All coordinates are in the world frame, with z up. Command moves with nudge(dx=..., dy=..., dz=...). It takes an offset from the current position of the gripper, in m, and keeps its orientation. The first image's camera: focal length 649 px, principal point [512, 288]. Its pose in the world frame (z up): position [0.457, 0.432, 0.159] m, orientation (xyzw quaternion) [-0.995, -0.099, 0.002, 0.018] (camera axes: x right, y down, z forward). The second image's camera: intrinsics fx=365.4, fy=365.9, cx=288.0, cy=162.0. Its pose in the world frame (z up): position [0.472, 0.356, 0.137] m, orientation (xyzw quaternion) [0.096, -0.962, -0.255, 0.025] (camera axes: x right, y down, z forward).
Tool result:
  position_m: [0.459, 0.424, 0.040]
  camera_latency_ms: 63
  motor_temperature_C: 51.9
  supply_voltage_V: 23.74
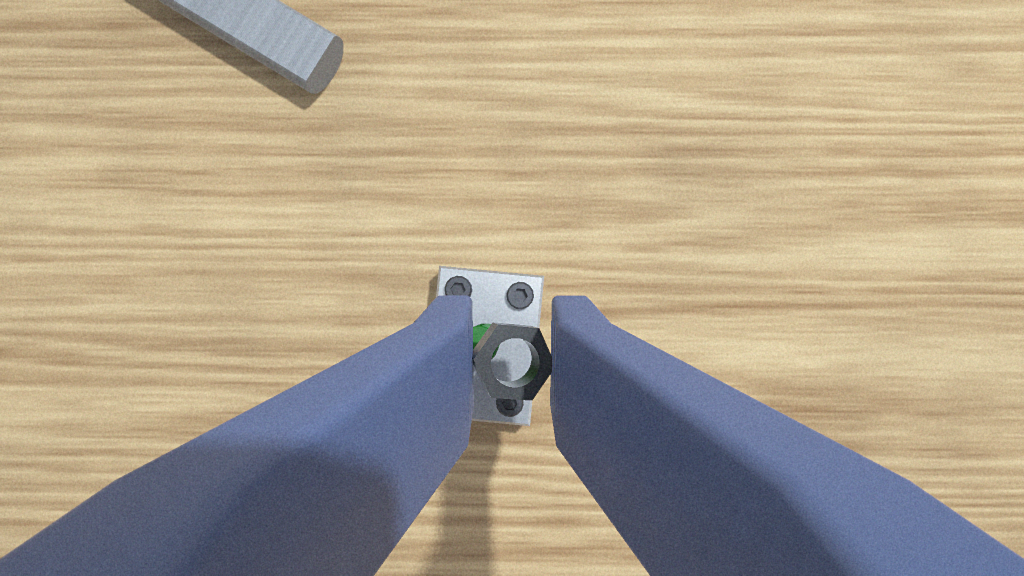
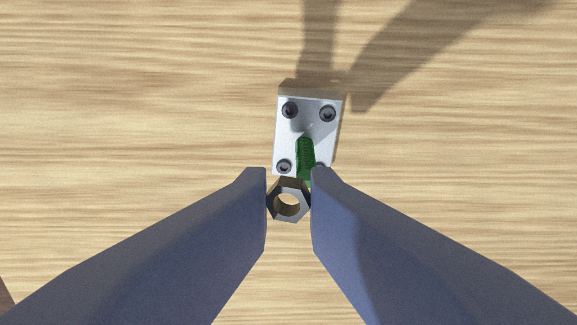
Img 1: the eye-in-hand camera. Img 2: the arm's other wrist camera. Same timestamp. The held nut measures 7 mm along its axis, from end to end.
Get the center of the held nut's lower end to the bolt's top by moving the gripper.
nudge(dx=-0.006, dy=0.001, dz=-0.012)
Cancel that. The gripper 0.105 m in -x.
nudge(dx=-0.105, dy=0.000, dz=0.000)
